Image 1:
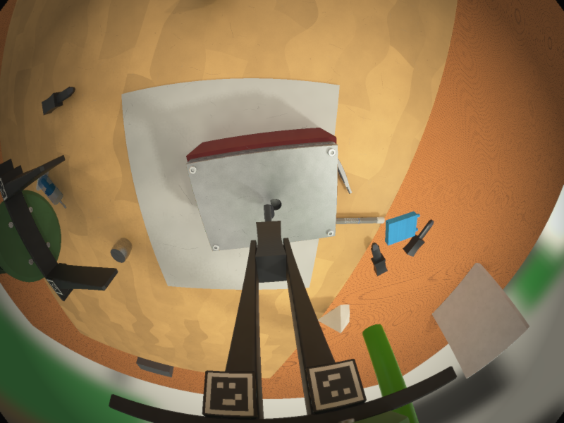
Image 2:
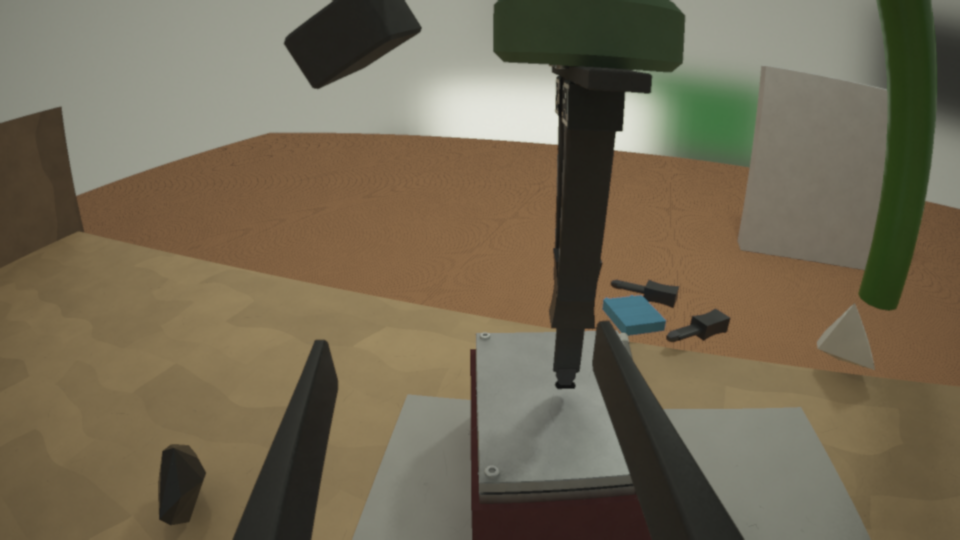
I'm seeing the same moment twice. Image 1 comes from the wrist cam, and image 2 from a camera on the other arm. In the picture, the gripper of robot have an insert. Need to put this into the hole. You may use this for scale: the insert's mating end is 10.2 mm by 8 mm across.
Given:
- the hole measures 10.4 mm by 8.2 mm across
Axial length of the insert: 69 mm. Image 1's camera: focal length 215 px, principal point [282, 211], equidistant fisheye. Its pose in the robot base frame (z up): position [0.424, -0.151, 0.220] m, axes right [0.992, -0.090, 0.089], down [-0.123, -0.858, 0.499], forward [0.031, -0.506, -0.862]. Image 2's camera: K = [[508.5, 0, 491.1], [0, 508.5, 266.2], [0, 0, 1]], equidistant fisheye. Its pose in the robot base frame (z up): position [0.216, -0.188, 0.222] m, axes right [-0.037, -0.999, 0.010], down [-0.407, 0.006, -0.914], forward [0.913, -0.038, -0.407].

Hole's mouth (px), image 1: [274, 204]
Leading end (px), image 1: [267, 207]
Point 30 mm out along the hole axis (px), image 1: [277, 224]
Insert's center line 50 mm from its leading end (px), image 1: [270, 247]
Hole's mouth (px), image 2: [565, 385]
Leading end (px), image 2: [564, 382]
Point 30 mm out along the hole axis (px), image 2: [570, 336]
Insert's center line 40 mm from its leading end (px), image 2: [572, 313]
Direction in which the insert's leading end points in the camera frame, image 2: [-0.01, 0.91, 0.41]
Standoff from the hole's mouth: 6.2 mm
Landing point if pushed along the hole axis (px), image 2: [563, 392]
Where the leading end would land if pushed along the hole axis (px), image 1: [267, 203]
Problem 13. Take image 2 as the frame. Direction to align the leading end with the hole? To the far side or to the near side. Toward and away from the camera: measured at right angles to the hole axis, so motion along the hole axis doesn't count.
Far side
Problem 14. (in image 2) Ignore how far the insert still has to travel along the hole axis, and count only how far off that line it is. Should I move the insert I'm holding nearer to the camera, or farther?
I should move it farther.
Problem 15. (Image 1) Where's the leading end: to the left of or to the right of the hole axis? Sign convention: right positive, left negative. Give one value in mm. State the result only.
-6.3
